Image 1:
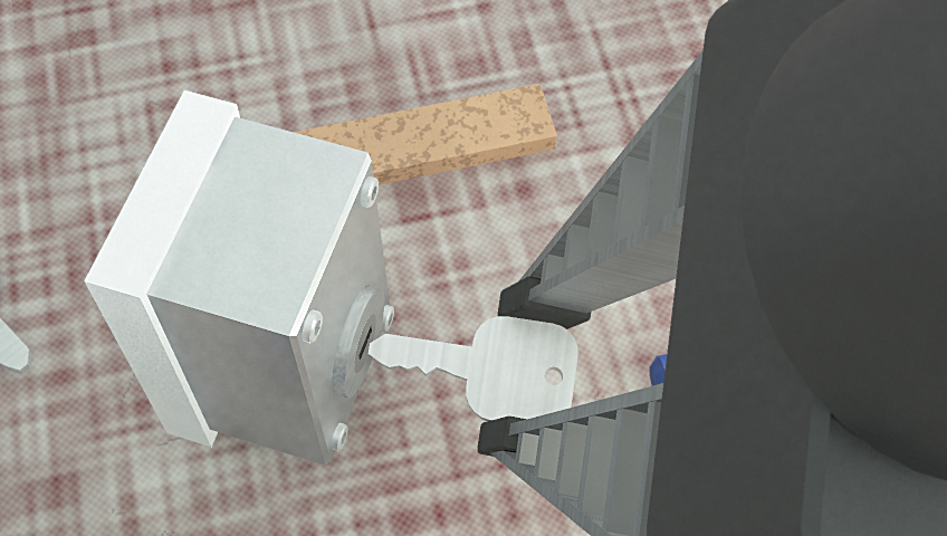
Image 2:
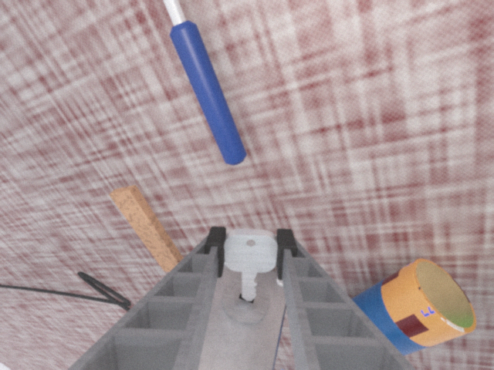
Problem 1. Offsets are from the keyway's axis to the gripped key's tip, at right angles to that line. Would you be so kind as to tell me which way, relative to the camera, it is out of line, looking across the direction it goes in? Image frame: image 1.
Toward the camera
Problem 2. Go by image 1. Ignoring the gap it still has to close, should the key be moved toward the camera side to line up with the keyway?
No
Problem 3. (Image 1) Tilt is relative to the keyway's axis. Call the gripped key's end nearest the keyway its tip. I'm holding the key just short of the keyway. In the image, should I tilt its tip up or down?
Up
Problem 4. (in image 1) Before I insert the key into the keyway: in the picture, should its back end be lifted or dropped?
Dropped
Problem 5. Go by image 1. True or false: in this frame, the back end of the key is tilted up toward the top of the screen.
True
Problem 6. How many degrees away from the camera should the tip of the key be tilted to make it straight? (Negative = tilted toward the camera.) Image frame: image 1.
7°
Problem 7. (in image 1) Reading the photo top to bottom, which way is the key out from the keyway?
Toward the bottom
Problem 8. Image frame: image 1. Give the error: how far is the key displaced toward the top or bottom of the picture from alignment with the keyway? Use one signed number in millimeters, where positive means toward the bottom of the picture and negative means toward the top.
+1.0 mm
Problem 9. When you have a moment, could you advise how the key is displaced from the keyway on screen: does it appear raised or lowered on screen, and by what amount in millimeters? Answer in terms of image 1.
Lowered, 1.0 mm
